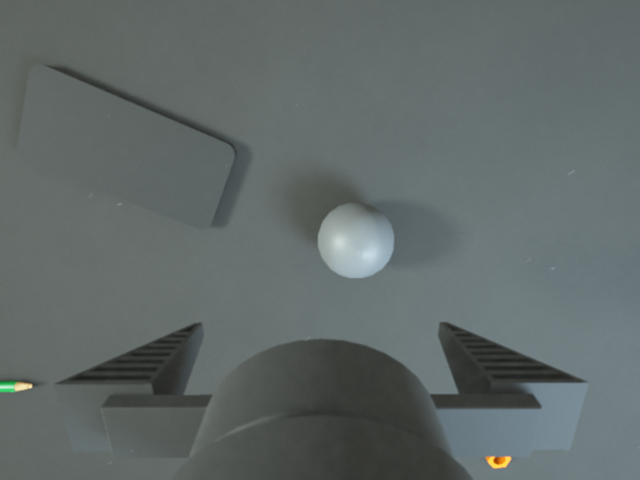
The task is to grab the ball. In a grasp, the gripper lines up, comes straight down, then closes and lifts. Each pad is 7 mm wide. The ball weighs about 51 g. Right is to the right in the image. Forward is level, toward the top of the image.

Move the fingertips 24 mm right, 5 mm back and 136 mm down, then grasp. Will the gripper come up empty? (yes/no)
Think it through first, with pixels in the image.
Open fingertips: (286, 236) and (418, 235)
Their height above the table: 12 mm
Way in: clear.
The fingers overlap it by 42 mm from their tips.
Width at the pads: 53 mm
Once gripped, the pads press on it head-on.
Weight: about 51 g
Center of mass: (355, 240), 2 mm horizontally from the middle of where it's gripped
The pads can hold that.
Answer: no

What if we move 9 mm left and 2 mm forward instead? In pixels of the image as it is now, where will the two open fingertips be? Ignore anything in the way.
(181, 325) and (418, 325)

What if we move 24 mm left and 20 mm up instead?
(124, 358) and (389, 357)

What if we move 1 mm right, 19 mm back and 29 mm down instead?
(224, 330) and (419, 329)

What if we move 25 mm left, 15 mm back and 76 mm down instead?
(200, 282) and (361, 282)

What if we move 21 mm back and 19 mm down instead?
(218, 345) and (423, 344)

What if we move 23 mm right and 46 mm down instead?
(271, 281) and (457, 281)

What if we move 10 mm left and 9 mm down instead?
(186, 317) and (410, 317)
